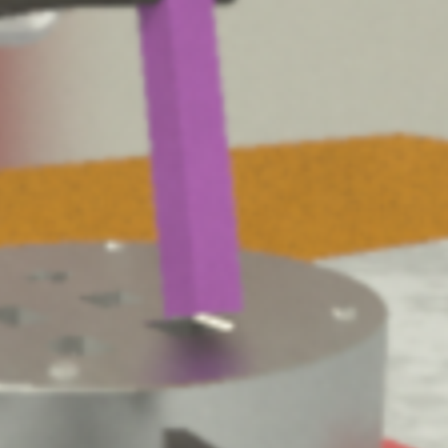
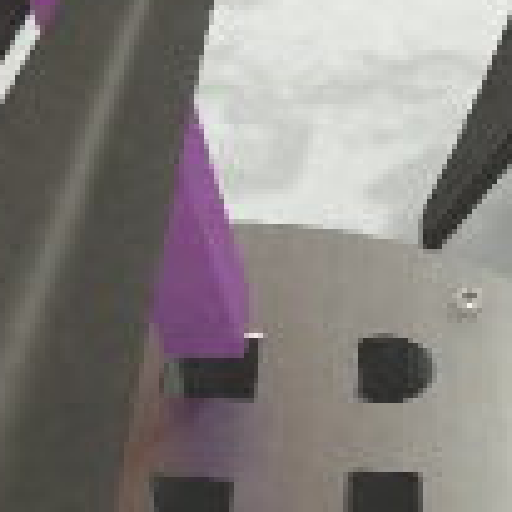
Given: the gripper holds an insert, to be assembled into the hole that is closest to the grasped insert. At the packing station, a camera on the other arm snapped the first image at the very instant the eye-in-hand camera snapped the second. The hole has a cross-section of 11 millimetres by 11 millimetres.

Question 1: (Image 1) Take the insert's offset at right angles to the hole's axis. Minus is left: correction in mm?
-3.1 mm
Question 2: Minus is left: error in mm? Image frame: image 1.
3.1 mm
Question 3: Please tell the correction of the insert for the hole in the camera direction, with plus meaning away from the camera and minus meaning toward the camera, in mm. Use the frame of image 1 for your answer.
+3.0 mm
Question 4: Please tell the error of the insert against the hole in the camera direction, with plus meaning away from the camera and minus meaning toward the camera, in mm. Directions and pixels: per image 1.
-3.0 mm
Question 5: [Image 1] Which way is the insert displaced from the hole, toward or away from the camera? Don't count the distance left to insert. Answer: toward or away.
toward
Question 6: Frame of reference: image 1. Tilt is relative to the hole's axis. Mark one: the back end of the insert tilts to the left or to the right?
left
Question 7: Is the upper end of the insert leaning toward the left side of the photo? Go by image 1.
Yes
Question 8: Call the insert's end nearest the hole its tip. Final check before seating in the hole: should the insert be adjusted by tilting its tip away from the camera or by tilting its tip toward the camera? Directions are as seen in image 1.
It should be adjusted by tilting its tip 14° away from the camera.
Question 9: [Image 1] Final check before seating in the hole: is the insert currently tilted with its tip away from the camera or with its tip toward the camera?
It is tilted with its tip 14° toward the camera.
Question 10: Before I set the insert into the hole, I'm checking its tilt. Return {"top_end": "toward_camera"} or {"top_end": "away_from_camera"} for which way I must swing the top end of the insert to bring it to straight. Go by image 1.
{"top_end": "toward_camera"}
